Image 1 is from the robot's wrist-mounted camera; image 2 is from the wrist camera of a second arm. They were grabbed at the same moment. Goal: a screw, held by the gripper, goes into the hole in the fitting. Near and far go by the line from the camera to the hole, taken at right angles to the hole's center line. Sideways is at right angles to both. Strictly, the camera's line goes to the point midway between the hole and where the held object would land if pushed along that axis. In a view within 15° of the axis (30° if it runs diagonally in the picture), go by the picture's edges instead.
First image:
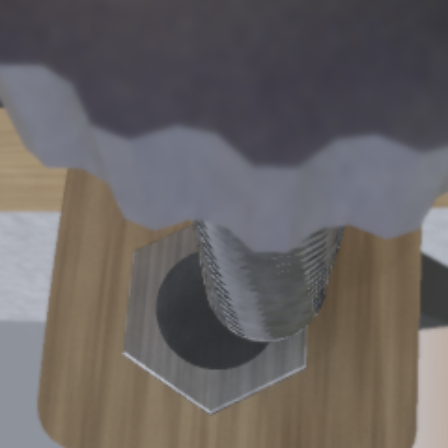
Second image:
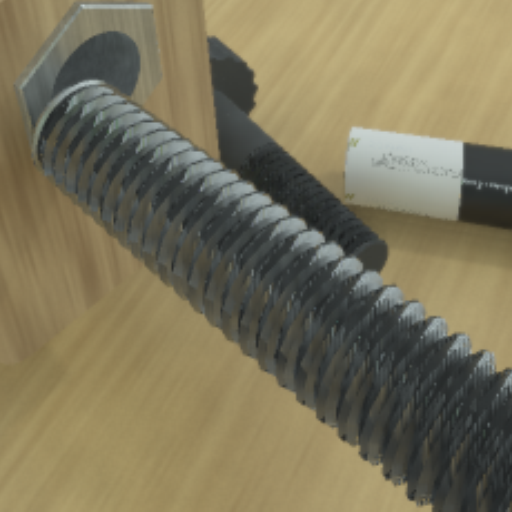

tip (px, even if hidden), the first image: [266, 285]
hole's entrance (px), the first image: [217, 308]
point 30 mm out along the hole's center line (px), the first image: [209, 255]
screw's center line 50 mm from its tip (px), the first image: [271, 170]
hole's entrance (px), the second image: [97, 83]
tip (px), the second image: [74, 126]
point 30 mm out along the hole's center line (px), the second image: [216, 167]
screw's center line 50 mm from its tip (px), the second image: [293, 300]
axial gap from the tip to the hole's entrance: 1.9 mm
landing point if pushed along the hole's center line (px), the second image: [67, 121]
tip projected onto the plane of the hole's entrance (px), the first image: [266, 288]

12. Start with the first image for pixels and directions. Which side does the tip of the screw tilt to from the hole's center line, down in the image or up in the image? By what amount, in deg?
down, 0.1°

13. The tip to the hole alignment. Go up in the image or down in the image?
down

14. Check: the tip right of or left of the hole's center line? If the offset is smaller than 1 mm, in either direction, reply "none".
right

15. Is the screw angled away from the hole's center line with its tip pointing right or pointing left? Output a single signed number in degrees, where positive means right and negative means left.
0.1
